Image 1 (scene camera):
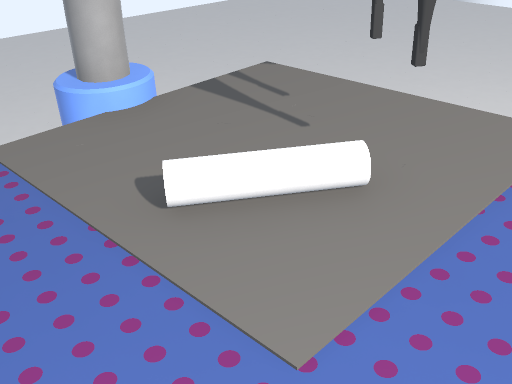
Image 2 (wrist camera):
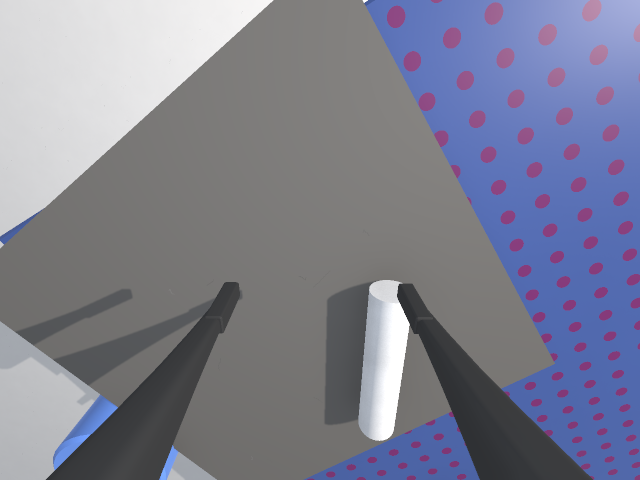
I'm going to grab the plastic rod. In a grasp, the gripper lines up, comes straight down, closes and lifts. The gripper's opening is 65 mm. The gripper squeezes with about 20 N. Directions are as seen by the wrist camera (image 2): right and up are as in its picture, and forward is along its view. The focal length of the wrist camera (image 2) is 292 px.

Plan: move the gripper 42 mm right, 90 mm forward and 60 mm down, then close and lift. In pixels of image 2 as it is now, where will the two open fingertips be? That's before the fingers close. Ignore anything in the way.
[332, 352] and [422, 352]

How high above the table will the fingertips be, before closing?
7 mm

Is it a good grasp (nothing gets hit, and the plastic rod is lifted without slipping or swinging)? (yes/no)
yes
